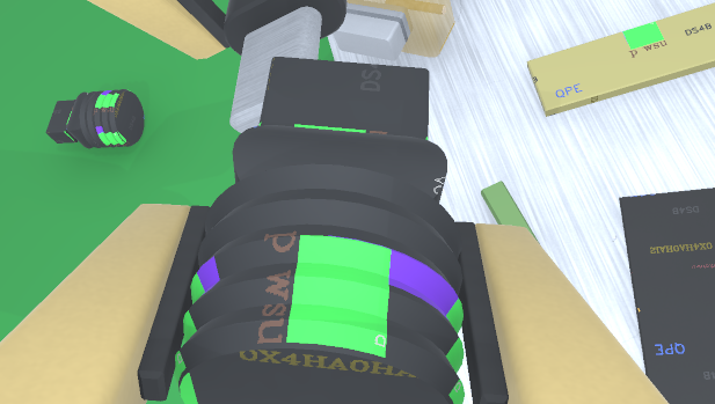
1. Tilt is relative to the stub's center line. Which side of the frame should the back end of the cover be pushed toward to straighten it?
Right

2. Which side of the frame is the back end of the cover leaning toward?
Left

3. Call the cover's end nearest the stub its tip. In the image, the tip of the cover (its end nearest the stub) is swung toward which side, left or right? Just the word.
right

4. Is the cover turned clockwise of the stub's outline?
Yes.

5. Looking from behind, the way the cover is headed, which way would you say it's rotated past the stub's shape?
Clockwise.

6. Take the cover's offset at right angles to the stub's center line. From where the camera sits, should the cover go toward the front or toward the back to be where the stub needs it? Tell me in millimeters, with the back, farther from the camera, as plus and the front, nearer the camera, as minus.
+9.1 mm

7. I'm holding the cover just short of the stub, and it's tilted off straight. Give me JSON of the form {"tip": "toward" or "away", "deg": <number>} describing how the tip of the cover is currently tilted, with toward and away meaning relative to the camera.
{"tip": "away", "deg": 2}

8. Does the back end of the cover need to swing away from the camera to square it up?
Yes

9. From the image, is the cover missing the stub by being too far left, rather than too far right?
No

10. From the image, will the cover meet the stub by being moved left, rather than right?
Yes
